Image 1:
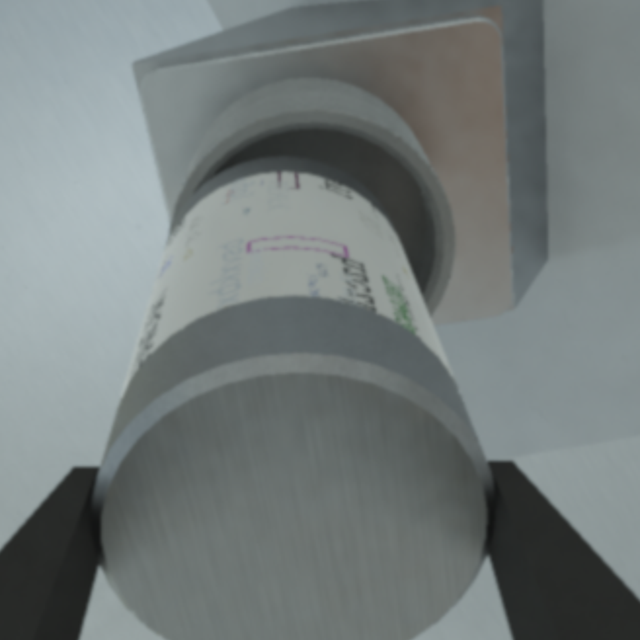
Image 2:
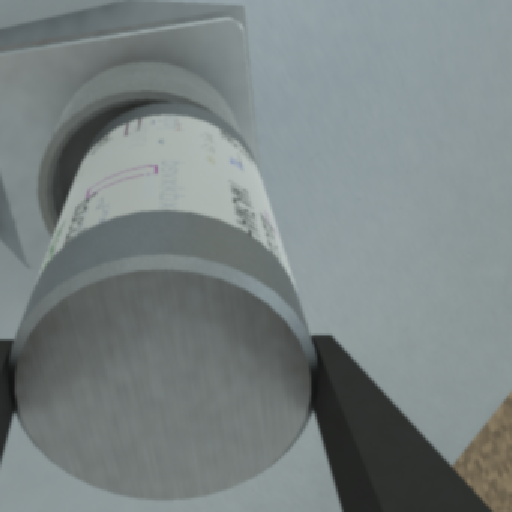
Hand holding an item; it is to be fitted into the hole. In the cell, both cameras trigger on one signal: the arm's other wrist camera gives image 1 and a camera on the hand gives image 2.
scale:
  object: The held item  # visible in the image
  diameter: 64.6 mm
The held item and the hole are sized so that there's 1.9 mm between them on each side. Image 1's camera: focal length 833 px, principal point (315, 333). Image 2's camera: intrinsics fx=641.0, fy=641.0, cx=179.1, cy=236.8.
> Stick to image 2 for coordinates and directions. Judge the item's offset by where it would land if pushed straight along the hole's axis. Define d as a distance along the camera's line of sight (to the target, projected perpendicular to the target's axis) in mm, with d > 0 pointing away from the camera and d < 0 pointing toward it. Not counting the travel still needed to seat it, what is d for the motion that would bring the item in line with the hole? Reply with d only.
4

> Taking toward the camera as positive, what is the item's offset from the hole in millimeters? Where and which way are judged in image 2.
4 mm

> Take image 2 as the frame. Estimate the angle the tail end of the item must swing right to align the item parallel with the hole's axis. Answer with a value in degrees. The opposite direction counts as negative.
1

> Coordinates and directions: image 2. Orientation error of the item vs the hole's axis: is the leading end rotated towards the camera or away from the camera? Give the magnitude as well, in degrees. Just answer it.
0°

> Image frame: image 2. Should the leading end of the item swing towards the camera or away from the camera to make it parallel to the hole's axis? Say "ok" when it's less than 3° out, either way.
ok
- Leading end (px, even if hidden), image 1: (283, 270)
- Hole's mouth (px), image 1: (312, 254)
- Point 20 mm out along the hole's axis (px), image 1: (314, 283)
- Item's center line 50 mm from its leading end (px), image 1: (287, 358)
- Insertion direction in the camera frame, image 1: [-0.03, -0.46, 0.89]
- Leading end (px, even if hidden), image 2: (169, 190)
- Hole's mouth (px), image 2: (146, 197)
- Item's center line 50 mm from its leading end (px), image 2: (167, 257)
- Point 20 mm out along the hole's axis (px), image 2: (145, 221)
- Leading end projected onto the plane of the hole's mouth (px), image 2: (168, 187)
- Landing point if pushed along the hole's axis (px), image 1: (283, 267)

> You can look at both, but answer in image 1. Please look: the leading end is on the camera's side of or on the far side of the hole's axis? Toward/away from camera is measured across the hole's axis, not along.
Far side
